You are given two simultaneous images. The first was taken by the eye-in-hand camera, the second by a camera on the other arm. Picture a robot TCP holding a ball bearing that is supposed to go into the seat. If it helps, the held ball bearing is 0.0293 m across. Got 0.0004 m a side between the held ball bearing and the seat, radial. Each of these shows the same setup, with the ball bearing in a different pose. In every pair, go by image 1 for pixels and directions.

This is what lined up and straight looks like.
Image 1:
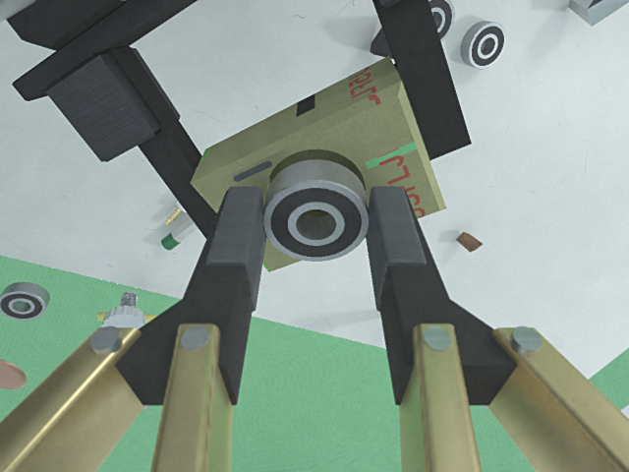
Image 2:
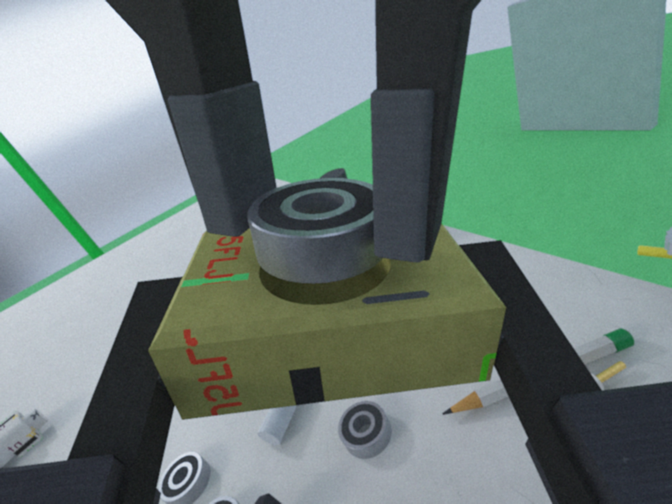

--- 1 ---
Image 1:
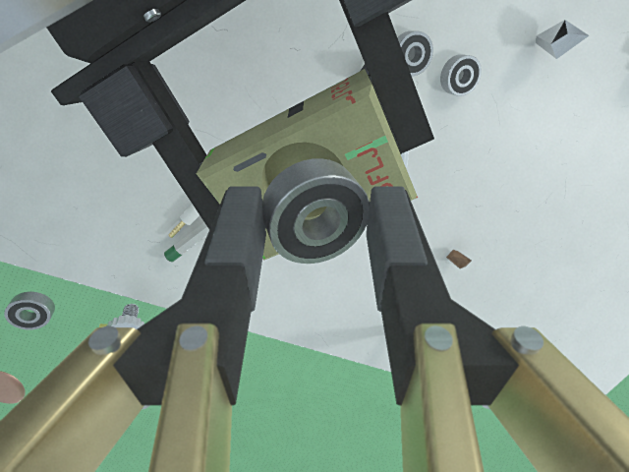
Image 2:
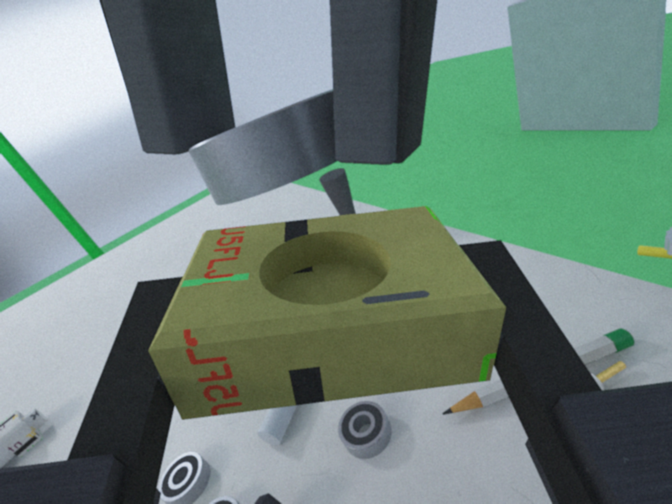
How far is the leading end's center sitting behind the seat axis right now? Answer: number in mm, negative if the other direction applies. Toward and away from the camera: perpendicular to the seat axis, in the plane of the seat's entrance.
-5.5
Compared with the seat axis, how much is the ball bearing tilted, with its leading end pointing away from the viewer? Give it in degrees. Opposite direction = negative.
-1
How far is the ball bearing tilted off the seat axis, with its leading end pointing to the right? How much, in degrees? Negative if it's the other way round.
-19
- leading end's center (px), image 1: (310, 204)
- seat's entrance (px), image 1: (304, 182)
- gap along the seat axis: 23.3 mm
